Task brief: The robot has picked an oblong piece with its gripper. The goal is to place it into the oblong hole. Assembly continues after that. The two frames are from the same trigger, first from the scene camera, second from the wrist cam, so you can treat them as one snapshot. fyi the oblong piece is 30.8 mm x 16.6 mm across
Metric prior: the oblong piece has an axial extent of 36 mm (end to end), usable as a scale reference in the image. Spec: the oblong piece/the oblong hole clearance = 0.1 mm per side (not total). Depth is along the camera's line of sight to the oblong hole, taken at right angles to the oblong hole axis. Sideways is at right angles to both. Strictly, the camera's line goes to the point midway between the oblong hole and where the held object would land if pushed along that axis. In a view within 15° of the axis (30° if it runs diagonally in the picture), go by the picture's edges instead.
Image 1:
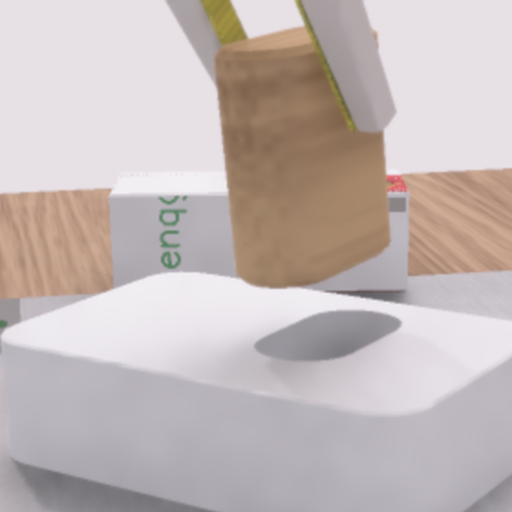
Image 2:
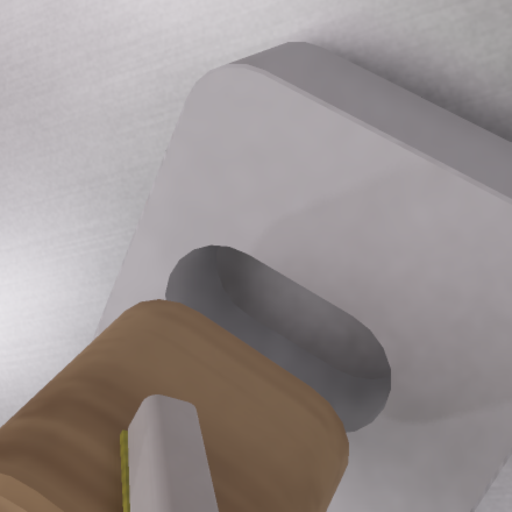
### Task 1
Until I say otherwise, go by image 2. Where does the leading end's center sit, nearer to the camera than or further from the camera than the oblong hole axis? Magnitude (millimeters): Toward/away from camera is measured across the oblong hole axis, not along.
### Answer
further, 2.6 mm
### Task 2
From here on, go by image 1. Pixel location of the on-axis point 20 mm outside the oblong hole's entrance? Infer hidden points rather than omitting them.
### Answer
x=329, y=213
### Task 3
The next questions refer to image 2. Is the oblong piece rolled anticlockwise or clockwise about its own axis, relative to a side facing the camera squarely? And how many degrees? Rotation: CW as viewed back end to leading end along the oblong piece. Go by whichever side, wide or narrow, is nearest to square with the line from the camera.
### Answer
anticlockwise, 4°
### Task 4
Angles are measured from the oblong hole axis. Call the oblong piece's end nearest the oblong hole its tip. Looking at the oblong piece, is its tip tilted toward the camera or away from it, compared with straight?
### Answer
toward
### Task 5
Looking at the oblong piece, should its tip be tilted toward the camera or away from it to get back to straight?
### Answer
away
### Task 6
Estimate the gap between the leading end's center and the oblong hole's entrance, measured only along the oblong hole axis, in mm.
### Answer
11.5 mm
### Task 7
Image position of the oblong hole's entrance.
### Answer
x=273, y=338
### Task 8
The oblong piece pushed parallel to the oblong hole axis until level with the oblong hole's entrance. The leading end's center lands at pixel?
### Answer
x=265, y=355
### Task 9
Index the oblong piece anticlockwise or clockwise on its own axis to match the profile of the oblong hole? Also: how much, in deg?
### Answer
anticlockwise, 5°
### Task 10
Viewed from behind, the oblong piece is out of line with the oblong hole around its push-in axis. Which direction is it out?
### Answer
Clockwise
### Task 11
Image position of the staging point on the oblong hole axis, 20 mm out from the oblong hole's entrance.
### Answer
x=204, y=411
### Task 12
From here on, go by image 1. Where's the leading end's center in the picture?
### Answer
x=315, y=263
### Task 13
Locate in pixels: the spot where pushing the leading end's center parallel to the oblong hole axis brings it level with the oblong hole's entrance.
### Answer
x=315, y=331
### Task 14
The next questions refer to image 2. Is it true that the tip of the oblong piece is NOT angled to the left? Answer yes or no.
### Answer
no
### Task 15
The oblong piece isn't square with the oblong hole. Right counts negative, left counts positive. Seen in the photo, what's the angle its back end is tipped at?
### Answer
-4°
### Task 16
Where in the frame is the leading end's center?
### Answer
x=227, y=395
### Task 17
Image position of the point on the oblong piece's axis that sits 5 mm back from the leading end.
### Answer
x=211, y=418
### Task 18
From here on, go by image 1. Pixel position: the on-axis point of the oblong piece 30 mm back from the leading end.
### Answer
x=299, y=76
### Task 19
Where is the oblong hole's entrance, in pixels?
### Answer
x=329, y=334
